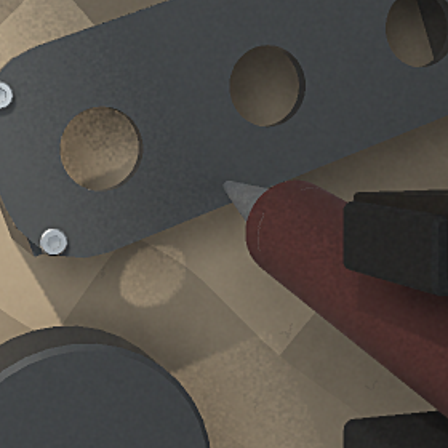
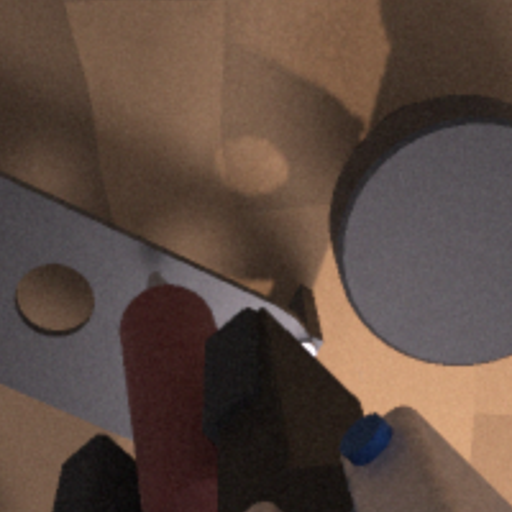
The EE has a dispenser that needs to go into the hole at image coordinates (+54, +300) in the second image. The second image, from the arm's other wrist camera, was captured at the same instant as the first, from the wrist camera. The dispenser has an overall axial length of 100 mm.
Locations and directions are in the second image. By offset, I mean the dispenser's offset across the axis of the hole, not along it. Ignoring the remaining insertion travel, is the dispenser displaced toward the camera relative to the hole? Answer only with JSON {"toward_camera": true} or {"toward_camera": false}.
{"toward_camera": true}
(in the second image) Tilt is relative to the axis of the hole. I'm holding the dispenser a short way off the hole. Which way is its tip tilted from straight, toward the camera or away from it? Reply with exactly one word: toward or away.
away
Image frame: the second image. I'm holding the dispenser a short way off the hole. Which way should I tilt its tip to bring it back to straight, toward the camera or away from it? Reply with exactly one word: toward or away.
toward
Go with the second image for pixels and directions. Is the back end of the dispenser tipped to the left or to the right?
right
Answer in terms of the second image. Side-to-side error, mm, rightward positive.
17.2 mm
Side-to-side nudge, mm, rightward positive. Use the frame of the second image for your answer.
-17.2 mm
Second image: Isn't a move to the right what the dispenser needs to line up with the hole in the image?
No
